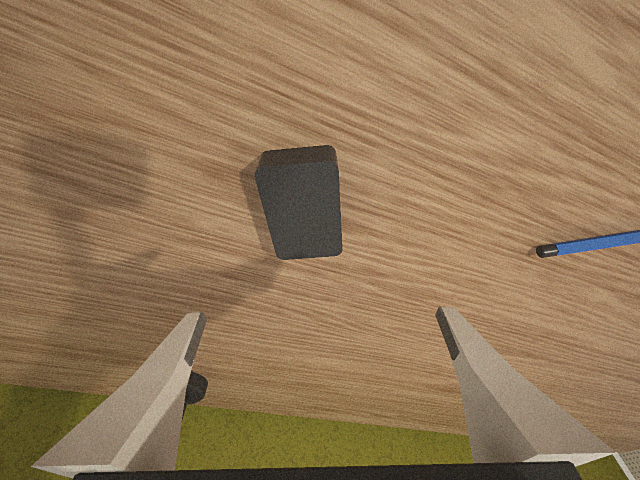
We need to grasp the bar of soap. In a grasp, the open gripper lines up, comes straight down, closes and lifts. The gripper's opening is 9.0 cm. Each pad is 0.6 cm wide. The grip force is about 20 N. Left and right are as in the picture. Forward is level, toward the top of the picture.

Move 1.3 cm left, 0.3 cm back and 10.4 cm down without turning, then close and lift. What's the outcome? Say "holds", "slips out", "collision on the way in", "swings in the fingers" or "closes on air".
holds
